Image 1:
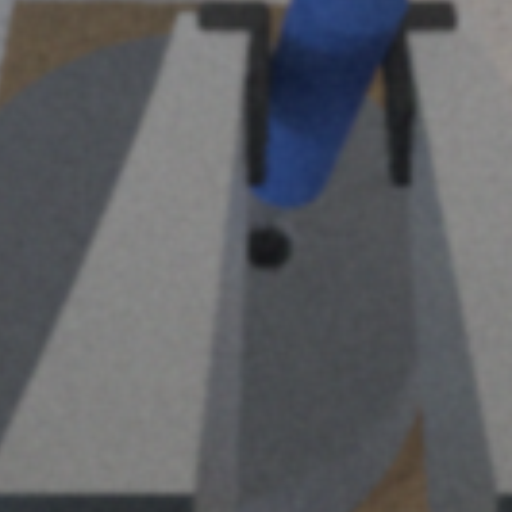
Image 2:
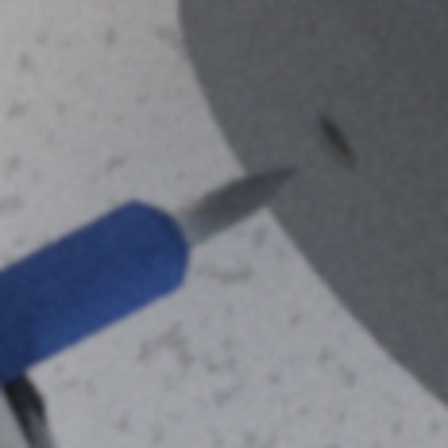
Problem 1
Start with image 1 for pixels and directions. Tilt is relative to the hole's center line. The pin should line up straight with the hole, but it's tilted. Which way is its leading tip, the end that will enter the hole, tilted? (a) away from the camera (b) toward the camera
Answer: a
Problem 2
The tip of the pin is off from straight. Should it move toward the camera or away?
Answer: toward
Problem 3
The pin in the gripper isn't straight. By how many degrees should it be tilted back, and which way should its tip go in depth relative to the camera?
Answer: 4°, tip toward the camera
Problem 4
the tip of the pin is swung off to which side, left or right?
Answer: left
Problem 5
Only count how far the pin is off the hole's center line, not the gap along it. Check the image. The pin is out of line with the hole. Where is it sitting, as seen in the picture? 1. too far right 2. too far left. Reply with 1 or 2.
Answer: 2
